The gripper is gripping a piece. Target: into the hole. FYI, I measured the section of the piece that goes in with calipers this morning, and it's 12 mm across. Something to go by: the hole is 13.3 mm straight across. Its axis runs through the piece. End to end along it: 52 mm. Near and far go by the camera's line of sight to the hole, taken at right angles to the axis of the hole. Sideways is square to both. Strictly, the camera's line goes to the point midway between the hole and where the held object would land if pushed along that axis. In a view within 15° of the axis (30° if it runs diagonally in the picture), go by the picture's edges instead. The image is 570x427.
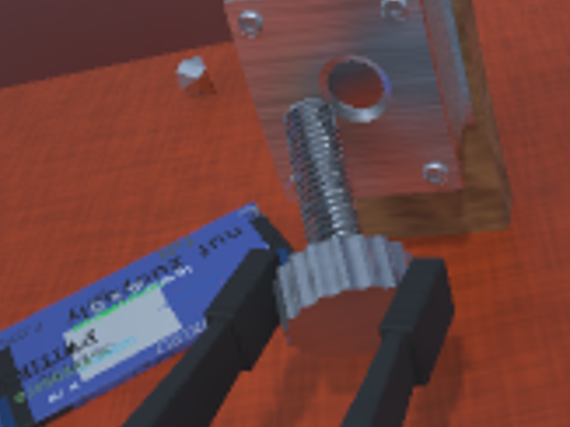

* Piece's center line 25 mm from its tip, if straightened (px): (278, 183)
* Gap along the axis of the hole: 8 mm
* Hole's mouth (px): (354, 88)
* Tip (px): (308, 115)
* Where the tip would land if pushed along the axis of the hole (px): (317, 97)
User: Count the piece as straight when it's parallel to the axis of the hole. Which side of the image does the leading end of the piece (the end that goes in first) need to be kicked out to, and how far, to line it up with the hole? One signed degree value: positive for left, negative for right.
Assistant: -28°
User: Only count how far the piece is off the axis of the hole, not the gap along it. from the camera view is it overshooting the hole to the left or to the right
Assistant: to the left
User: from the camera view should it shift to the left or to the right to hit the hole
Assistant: to the right
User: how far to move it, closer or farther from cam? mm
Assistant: closer, 7 mm
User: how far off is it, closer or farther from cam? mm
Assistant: farther, 7 mm
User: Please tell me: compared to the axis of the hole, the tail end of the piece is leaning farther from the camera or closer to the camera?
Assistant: Farther
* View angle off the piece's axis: 51°
